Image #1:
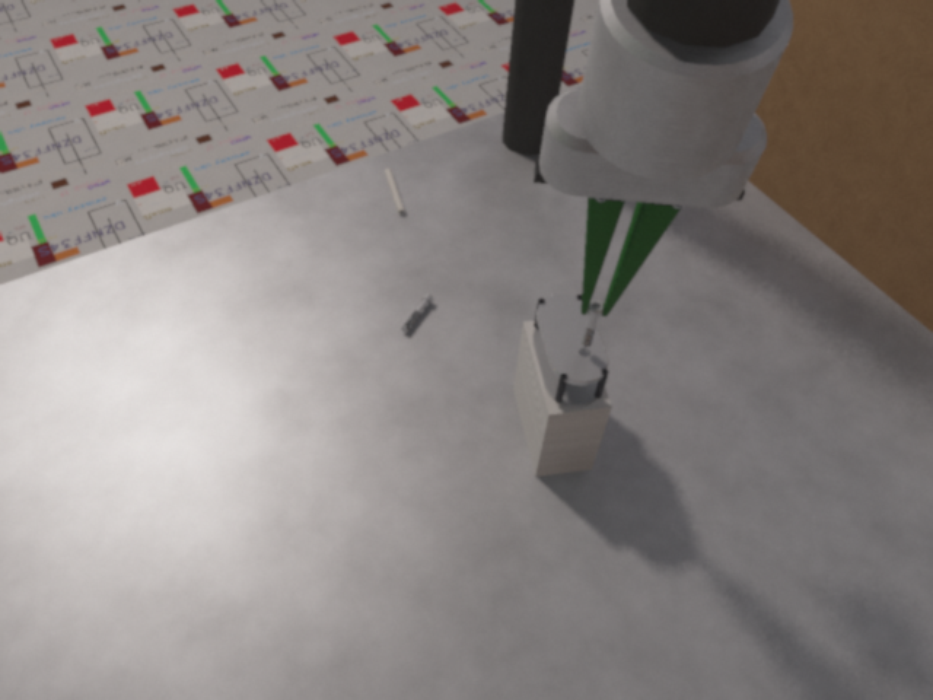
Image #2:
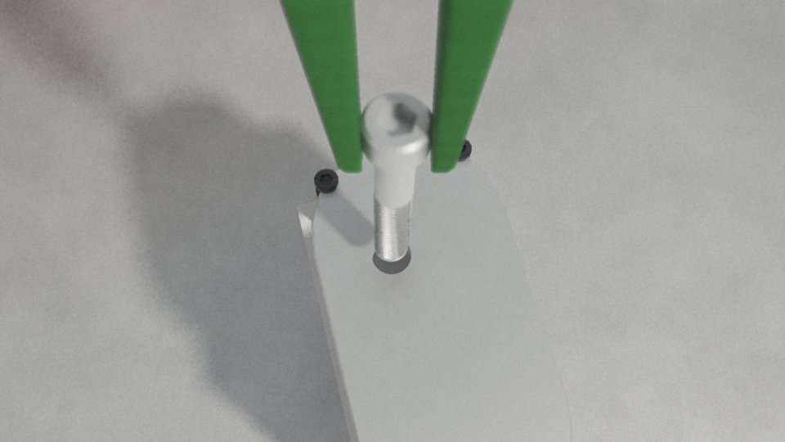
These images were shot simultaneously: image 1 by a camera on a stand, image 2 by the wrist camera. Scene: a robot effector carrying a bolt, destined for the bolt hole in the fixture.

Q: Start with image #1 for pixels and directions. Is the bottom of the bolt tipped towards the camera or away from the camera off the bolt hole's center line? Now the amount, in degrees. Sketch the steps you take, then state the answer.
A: If it were straight, the bolt would be seen about 40° from end-on
It's seen about 34° from end-on
Its rear end leans 40 - 34 = 6° towards the camera, so its bottom points away from the camera
=> 6° away
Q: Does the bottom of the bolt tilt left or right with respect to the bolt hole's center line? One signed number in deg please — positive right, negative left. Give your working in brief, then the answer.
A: Bottom at [586, 343]
30 mm back along its center line: [593, 316]
If it were straight, that would be at [594, 312]
The difference has a component of 0.2 px left
At about 1.71 px/mm, that's 0.2 / 1.71 = 0.1 mm
Its rear end leans asin(0.1 / 30) = 0° that way
=> 0
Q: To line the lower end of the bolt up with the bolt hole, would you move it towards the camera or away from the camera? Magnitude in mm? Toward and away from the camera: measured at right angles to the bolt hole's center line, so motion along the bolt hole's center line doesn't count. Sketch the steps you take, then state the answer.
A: Image #1: bottom at [586, 343], bolt hole at [584, 352]
Image #2: bottom at [390, 246], bolt hole at [391, 255]
Let g be the gap along the axis, d the offset away from image #1's camera, and s the offset to the right in image #1
s ≈ -0.1 mm
In image #1 it looks 5.6 mm out along the axis: 0.63 g + 0.77 d = 5.6
In image #2 it looks 1.5 mm out along the axis: 0.28 g - 0.94 d + 0.21 s = 1.5
Solving: g = 8.0 mm, d = 0.8 mm
=> 0.8 mm towards
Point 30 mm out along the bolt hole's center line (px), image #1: [592, 321]
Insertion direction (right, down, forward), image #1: [-0.04, 0.62, 0.79]
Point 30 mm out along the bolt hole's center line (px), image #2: [390, 197]
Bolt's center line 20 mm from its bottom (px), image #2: [393, 193]
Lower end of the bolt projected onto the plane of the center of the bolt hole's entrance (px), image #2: [391, 259]
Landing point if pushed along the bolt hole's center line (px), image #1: [584, 351]
